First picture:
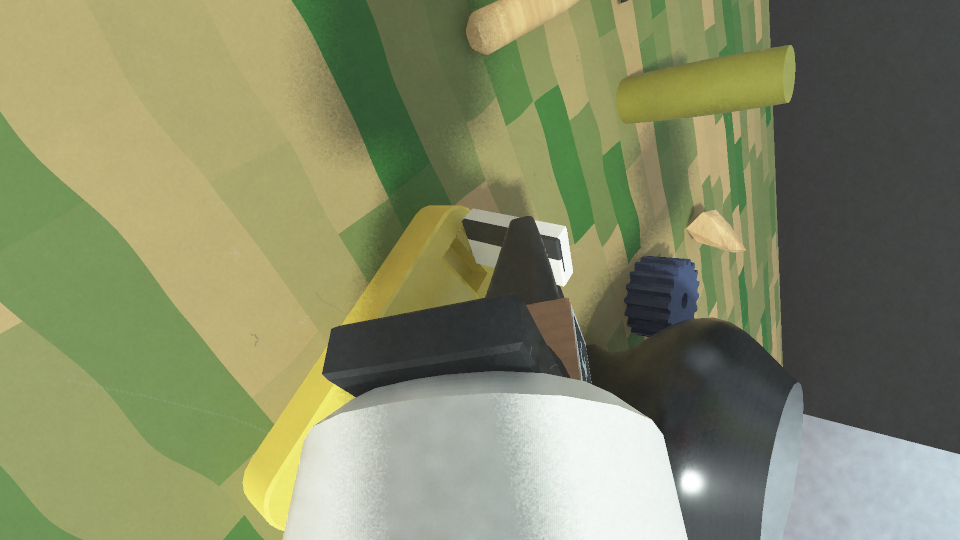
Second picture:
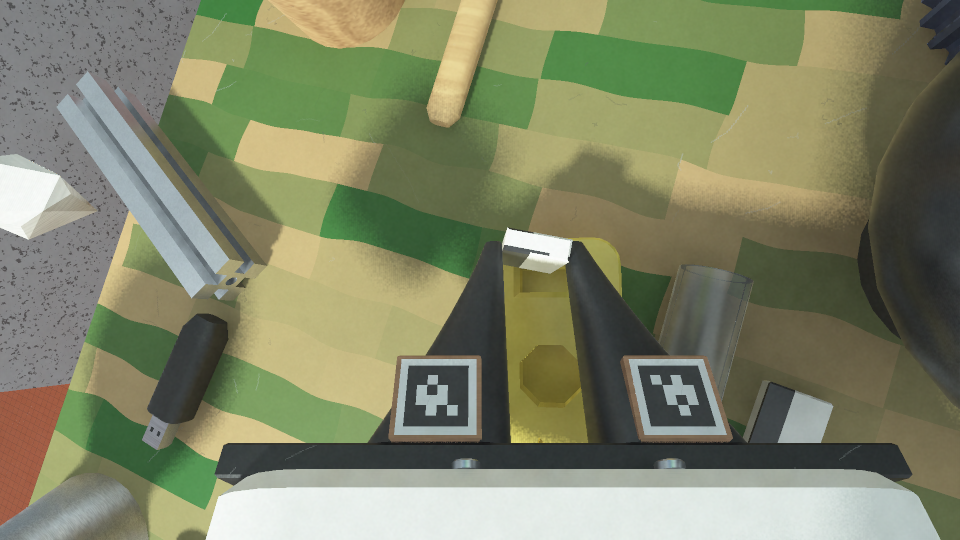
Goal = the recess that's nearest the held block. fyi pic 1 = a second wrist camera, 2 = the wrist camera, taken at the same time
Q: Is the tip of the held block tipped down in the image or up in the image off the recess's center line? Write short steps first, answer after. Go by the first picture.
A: Tip at (473, 236)
20 mm back along its center line: (533, 250)
If it were straight, that would be at (528, 239)
The difference has a component of 9.5 px down in the image
At about 3.79 px/mm, that's 9.5 / 3.79 = 2.5 mm
Its back end leans asin(2.5 / 20) = 7° that way, so its tip points up in the image
=> up
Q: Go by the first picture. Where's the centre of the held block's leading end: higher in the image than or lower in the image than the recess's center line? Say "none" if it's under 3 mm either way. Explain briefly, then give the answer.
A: Tip at (473, 236), recess at (470, 266)
Gap along the axis ≈ 1.9 mm
Pushed straight in, it lands at (468, 235)
Its miss has a component of 29.9 px up in the image
Scale that way ≈ 3.38 px/mm
Offset = 29.9 / 3.38 = 8.8 mm
=> higher
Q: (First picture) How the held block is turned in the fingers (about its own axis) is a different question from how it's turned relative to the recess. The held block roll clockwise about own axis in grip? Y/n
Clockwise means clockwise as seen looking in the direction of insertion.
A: yes
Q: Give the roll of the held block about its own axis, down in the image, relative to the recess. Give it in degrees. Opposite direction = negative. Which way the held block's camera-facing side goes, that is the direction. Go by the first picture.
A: -11
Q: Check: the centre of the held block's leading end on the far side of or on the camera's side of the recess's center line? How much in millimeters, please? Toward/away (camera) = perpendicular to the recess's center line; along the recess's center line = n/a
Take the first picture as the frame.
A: camera's side, 2.3 mm
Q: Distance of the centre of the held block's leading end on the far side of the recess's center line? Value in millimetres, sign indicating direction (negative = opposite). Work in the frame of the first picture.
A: -2.3
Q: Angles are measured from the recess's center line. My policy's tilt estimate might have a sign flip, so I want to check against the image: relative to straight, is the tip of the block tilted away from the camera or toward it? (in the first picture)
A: The tip is tilted toward the camera.
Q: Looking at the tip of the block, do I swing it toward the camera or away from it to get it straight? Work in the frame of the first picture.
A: Away
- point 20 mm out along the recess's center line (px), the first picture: (524, 273)
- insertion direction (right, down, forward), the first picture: [-0.72, -0.10, 0.69]
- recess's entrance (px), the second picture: (548, 279)
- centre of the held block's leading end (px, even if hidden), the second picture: (525, 259)
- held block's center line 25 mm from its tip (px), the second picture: (536, 247)
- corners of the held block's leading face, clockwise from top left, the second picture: (502, 247), (551, 257), (548, 271), (499, 262)
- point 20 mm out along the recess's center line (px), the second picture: (543, 272)
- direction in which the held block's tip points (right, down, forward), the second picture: [0.00, 0.11, 0.99]
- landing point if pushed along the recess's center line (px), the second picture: (526, 260)
